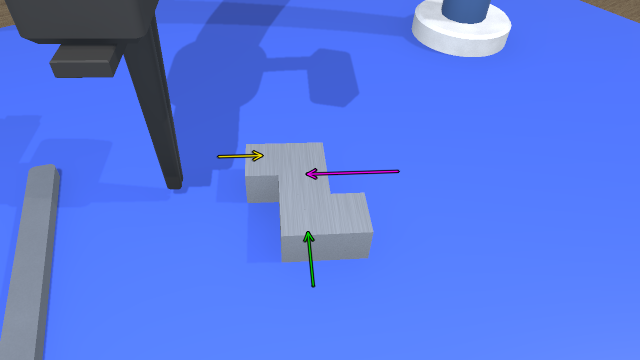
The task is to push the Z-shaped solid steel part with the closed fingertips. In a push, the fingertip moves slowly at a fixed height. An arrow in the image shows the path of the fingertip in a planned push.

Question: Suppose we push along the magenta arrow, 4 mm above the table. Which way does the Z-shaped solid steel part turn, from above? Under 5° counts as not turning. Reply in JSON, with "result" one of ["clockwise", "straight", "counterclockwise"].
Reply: {"result": "counterclockwise"}
